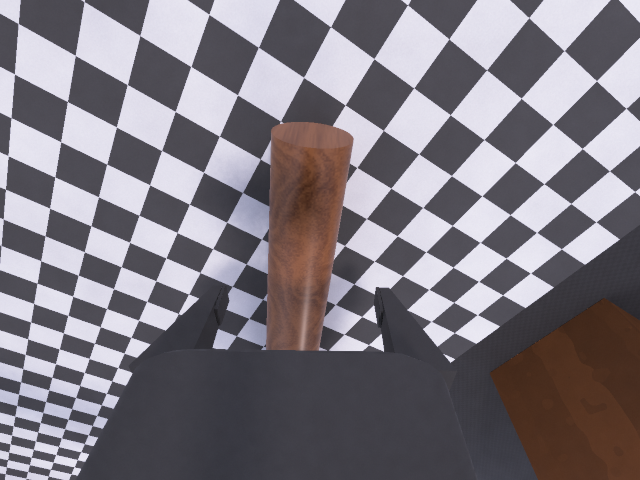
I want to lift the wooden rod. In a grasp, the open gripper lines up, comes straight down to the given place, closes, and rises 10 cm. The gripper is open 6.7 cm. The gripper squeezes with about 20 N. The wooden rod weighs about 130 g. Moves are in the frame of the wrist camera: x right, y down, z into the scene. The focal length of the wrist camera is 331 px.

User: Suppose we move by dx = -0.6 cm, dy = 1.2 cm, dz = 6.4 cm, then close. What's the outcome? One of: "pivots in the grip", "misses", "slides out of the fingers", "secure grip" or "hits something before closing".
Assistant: secure grip

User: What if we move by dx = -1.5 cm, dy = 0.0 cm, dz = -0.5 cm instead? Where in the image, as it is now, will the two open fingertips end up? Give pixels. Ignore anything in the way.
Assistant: (191, 294) and (343, 296)

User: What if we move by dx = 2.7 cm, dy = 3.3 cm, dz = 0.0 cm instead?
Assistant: (286, 365) and (433, 367)

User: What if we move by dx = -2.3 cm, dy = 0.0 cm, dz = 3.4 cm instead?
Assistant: (203, 283) and (323, 284)

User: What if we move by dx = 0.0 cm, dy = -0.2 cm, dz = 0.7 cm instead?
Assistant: (231, 286) and (372, 287)
